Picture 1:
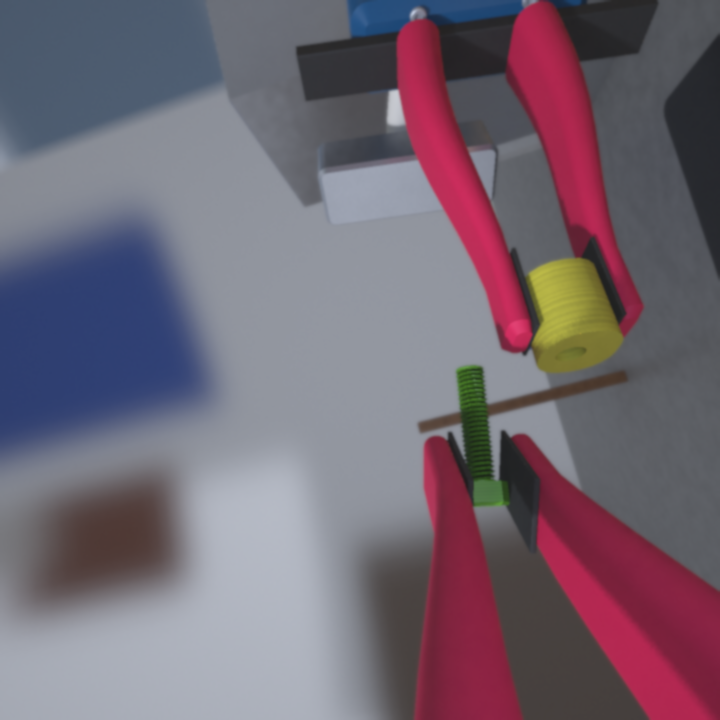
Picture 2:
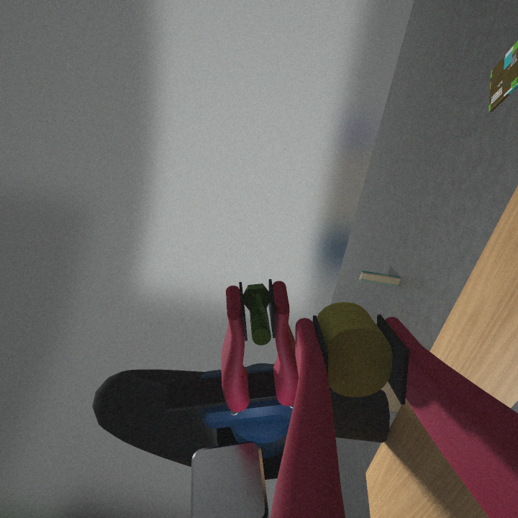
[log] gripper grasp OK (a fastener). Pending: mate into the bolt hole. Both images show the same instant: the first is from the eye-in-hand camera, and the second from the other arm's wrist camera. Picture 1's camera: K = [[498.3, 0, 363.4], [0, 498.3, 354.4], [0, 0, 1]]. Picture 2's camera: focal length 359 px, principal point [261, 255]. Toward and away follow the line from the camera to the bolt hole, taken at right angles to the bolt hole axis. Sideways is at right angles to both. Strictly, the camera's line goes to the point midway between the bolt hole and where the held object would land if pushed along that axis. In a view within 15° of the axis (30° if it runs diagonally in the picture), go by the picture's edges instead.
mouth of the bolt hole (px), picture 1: [570, 354]
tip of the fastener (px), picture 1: [469, 369]
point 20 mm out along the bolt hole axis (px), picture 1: [601, 443]
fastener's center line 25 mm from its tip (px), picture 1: [482, 492]
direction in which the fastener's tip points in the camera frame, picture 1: [-0.03, -0.95, 0.32]
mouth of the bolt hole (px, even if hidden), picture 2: [336, 332]
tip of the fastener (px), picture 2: [261, 337]
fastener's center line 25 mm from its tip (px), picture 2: [256, 298]
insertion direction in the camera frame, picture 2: [-0.02, 0.22, -0.97]
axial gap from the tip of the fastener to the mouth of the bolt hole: 1.3 mm
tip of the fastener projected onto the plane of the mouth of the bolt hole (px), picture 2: [261, 339]
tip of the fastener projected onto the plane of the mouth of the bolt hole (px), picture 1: [468, 363]
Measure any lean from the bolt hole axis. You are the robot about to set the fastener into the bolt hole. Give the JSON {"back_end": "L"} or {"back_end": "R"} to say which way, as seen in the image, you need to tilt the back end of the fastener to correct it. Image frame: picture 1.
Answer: {"back_end": "R"}
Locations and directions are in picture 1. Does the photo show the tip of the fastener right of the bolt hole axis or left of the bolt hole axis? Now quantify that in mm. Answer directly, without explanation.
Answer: left, 20.6 mm
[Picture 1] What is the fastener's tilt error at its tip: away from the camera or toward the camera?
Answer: The tip is off by 7° toward the camera.
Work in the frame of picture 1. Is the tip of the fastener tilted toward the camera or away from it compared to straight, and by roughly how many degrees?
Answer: Toward the camera, 7°
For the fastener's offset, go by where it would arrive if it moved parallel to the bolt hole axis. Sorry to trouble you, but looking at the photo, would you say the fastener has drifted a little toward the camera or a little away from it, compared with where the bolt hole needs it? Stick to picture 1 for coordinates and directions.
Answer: toward
